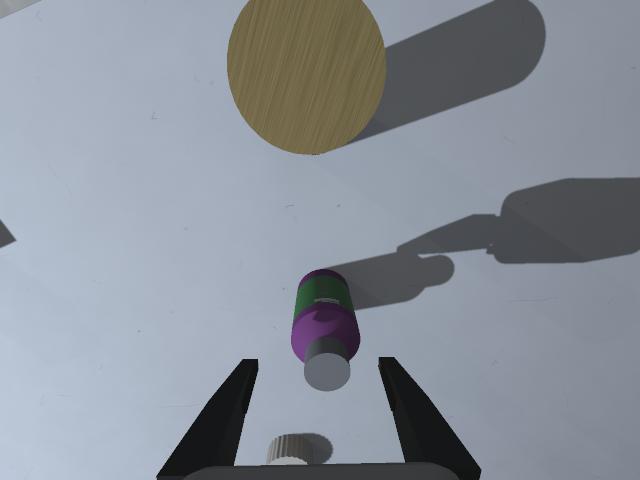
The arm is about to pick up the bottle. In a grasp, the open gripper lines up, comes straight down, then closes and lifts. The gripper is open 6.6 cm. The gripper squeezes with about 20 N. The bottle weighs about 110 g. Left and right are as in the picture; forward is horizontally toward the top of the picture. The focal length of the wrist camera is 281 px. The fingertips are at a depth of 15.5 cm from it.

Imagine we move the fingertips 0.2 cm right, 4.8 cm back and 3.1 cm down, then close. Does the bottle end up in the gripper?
No.

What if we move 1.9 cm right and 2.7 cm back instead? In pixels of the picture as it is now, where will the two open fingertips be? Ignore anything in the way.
(294, 402) and (408, 400)

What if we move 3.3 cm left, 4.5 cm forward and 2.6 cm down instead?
(207, 268) and (318, 267)
